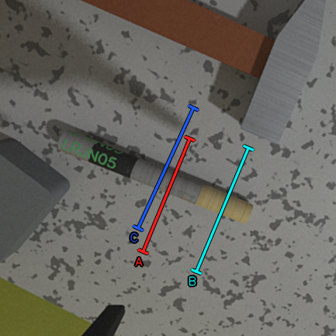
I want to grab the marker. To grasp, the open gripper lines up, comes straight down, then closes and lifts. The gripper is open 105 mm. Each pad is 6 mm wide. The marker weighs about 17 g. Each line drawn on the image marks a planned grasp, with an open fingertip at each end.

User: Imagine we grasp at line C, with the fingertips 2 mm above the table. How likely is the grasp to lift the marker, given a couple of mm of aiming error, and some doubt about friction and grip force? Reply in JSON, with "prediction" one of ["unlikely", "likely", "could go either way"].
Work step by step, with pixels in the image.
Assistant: Open fingertips: [138, 228] and [193, 107]
Way in: clear.
The fingers overlap it by 14 mm from their tips.
Width at the pads: 15 mm
Once gripped, the pads press on it head-on.
Weight: about 17 g
Center of mass: [161, 179], 1 mm horizontally from the middle of where it's gripped
The pads can hold that.
Answer: {"prediction": "likely"}
